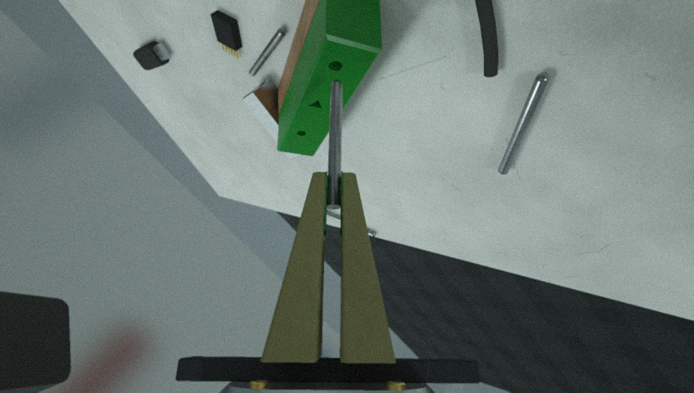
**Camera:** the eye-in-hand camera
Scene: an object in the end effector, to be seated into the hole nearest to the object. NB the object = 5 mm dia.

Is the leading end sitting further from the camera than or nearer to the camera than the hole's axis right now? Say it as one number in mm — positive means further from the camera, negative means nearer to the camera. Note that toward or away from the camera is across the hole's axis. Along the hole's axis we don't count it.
-2.3
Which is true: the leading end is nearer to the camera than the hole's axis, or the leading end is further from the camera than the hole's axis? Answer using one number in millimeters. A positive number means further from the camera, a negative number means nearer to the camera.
-2.3
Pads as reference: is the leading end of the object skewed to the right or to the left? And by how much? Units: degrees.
0°
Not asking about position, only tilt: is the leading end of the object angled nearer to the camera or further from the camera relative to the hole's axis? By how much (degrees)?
further, 2°
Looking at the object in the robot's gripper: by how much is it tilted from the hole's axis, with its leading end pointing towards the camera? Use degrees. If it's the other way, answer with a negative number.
-2
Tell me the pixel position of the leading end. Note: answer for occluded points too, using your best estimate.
(336, 81)
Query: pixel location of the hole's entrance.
(335, 66)
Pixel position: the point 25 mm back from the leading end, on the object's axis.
(335, 134)
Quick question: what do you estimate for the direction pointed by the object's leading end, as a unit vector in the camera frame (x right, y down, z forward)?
[0.01, -0.92, 0.38]
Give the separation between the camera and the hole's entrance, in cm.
16.2 cm
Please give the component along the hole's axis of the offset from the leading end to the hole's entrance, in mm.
9.4 mm
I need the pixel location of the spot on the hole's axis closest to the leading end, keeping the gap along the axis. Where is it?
(335, 85)
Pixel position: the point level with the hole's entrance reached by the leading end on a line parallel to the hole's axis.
(336, 62)
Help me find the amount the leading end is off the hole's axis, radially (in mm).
2.4 mm
